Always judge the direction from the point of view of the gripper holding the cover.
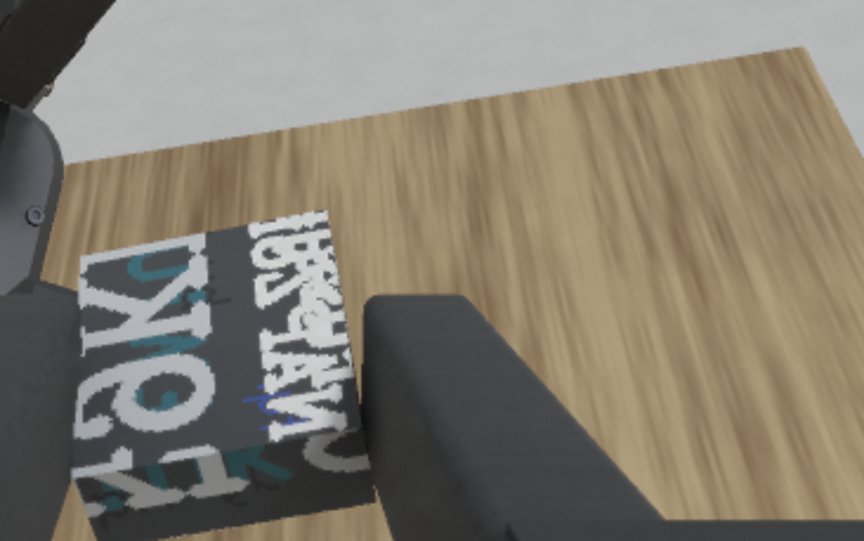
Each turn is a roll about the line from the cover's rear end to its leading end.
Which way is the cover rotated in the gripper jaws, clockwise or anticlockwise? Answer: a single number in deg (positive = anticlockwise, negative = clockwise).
11
